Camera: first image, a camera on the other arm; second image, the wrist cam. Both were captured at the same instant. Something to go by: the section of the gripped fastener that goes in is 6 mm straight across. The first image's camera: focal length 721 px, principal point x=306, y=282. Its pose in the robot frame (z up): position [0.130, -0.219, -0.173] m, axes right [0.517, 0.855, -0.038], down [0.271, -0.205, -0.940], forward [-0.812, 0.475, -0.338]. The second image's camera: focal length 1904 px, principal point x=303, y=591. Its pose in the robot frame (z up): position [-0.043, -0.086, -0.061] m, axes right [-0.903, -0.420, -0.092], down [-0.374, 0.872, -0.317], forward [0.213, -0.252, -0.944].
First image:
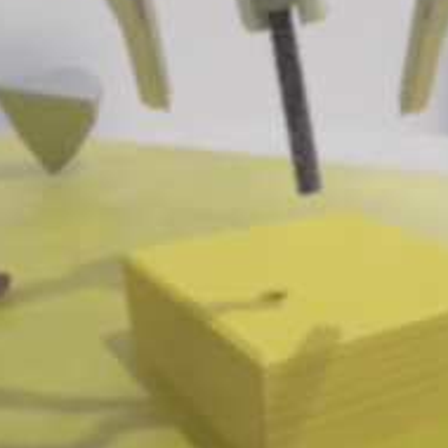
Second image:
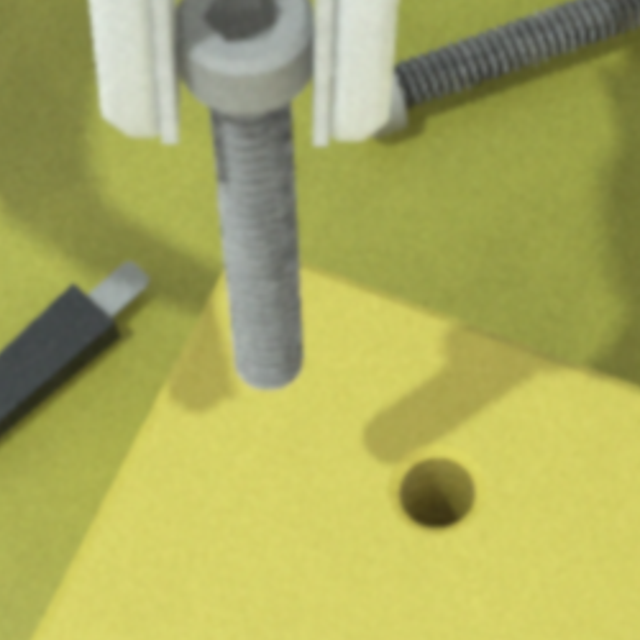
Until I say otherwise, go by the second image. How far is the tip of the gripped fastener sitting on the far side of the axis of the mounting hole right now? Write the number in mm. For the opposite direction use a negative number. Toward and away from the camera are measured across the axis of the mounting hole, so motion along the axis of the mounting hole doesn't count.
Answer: 3
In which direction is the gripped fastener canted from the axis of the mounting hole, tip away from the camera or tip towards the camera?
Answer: Towards
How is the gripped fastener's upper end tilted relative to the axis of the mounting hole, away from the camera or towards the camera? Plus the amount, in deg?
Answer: Away, 7.3°
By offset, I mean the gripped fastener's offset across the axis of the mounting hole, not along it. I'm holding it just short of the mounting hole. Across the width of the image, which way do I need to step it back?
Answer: To the right.
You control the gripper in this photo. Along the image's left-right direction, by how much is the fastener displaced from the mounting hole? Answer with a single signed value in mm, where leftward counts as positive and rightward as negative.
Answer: +13 mm
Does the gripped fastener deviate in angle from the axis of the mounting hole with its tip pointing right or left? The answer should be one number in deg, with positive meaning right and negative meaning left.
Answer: -4.8
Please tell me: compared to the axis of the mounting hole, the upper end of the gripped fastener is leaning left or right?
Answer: Right
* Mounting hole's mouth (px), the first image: x=270, y=293
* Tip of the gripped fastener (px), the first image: x=310, y=191
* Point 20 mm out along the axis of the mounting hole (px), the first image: x=265, y=211
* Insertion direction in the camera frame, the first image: [0.04, 0.94, 0.34]
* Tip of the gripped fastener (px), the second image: x=269, y=363
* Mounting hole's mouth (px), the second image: x=437, y=488
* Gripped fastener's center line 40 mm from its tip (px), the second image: x=244, y=29
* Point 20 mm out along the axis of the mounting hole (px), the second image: x=431, y=404
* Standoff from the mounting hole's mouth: 26 mm
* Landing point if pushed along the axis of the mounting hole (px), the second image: x=298, y=478
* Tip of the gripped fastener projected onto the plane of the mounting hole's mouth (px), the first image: x=314, y=306
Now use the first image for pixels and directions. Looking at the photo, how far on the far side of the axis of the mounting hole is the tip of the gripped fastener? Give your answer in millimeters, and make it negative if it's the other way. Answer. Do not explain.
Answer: -9
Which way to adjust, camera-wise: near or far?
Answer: Far.
